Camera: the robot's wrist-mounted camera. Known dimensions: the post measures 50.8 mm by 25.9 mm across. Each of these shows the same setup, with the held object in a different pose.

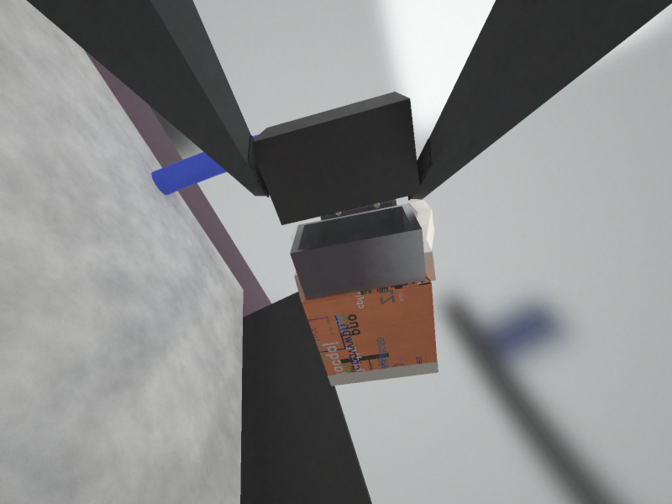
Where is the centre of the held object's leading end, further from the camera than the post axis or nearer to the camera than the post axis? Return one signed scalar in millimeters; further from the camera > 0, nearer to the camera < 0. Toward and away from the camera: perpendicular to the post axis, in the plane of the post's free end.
9
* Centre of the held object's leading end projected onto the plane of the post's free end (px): (352, 217)

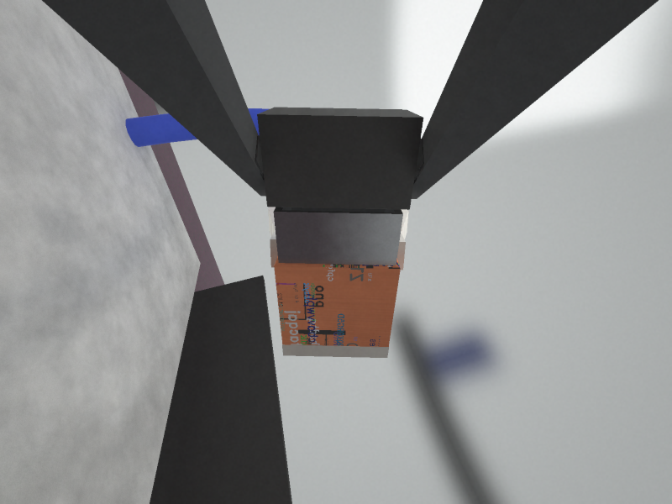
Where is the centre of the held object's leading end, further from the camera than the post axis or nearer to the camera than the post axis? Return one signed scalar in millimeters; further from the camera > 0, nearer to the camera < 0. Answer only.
0
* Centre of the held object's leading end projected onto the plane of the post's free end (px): (338, 201)

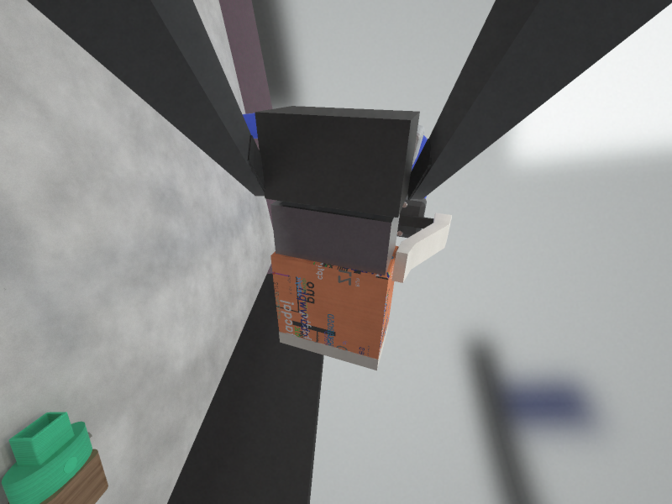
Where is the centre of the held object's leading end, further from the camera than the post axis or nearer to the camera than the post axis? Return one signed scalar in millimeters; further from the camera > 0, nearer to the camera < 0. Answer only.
0
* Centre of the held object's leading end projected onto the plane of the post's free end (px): (339, 202)

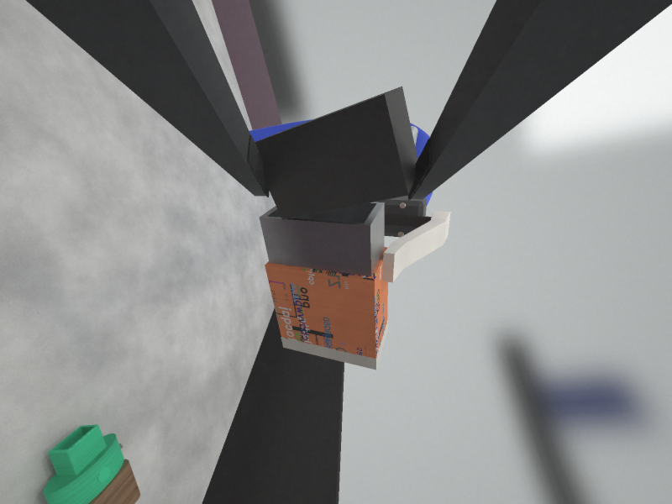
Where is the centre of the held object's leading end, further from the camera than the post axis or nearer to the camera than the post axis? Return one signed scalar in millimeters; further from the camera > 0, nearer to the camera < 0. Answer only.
-5
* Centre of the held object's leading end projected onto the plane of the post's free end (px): (351, 211)

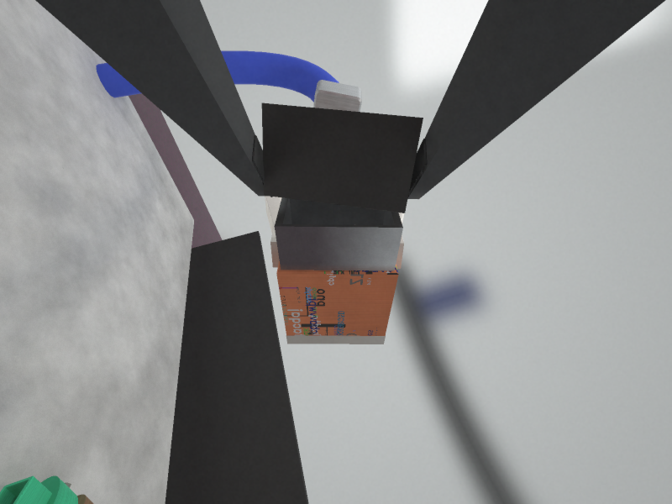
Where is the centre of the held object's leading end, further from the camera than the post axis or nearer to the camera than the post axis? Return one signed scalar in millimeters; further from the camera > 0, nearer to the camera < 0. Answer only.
3
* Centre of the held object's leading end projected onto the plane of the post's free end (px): (338, 205)

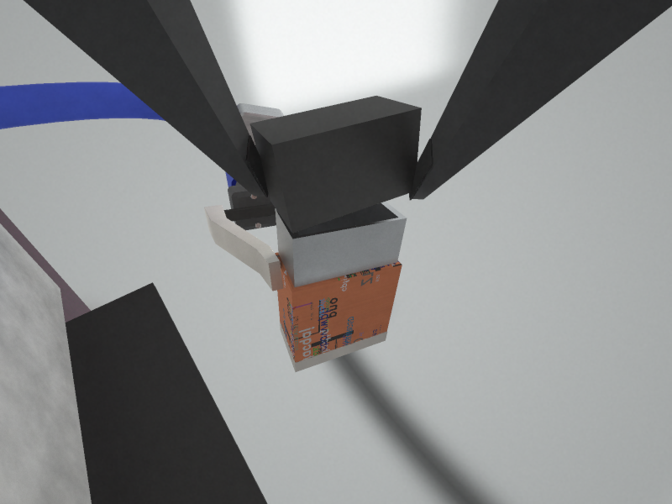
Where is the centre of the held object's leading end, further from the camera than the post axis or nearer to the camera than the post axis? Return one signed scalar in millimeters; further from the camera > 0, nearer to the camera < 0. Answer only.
3
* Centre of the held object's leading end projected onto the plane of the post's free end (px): (340, 210)

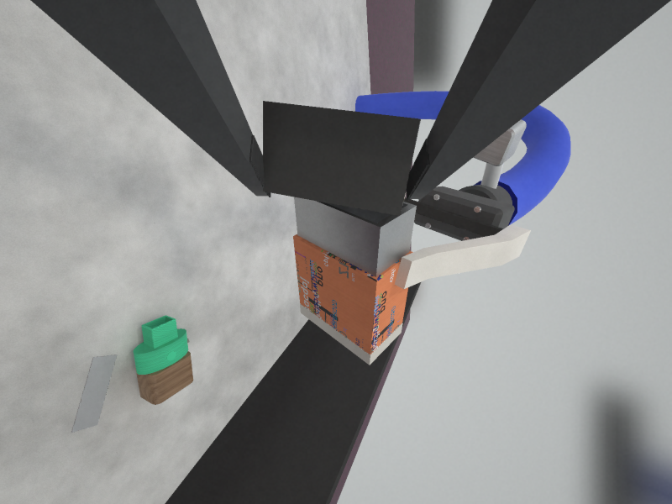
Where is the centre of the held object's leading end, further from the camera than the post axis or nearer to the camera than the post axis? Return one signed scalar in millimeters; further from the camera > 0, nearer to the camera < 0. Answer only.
-7
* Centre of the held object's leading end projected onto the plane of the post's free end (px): (338, 204)
